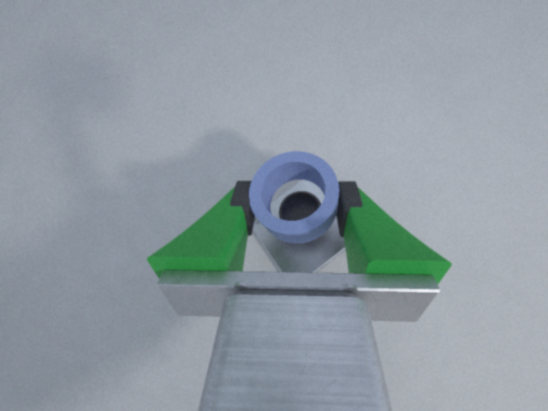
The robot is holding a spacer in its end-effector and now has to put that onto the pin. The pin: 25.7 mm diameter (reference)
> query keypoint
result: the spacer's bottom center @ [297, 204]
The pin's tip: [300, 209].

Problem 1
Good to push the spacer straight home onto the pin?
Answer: Yes. It's lined up and straight, so slide it straight on.
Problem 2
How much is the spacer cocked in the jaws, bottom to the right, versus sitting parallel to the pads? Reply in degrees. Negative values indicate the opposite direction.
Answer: 7
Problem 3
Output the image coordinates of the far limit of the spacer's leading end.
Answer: [287, 172]
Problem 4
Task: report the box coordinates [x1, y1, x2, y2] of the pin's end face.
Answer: [281, 192, 319, 228]
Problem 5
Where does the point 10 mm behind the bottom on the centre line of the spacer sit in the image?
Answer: [295, 197]
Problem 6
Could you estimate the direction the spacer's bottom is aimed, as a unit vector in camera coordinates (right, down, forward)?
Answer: [0.17, 0.37, 0.91]
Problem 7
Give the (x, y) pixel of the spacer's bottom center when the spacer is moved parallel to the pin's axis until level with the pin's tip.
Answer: [300, 211]
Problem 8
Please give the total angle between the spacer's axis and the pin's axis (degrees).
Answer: 0°
